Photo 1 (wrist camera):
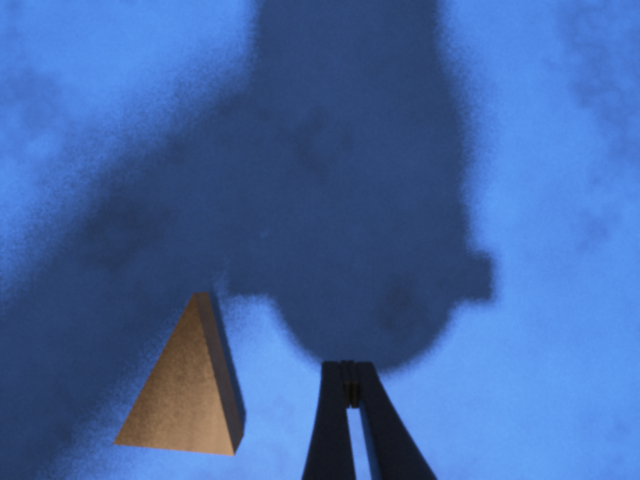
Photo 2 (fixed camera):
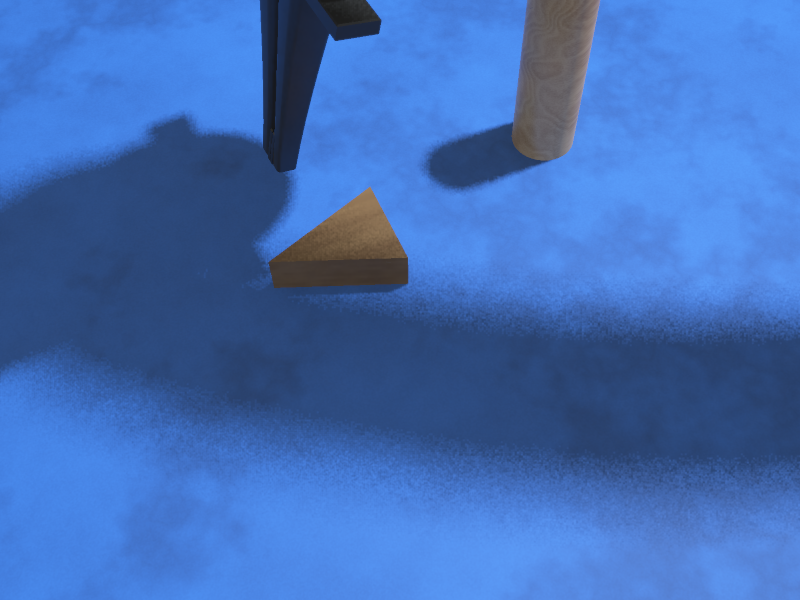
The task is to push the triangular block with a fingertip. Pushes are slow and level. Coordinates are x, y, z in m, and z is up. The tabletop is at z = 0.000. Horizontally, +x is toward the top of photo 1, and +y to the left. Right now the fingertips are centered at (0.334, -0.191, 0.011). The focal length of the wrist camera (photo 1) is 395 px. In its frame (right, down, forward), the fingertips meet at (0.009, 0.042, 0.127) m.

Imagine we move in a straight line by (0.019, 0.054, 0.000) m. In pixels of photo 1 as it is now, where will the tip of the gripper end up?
(181, 312)

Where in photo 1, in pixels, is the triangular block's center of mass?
(188, 389)

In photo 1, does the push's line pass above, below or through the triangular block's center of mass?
Above it

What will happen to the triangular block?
It slides, and turns counterclockwise by about 30° (seen from above).
